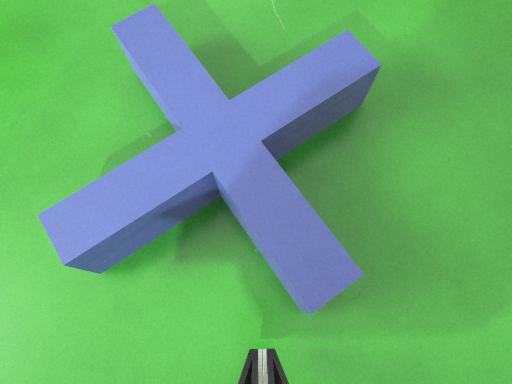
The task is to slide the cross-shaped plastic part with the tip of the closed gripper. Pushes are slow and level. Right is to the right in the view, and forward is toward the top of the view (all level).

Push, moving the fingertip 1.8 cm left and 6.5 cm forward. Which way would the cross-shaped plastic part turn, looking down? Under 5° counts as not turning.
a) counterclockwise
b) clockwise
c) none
c

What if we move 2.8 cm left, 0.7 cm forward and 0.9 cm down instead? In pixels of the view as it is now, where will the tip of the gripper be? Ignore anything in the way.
[183, 331]
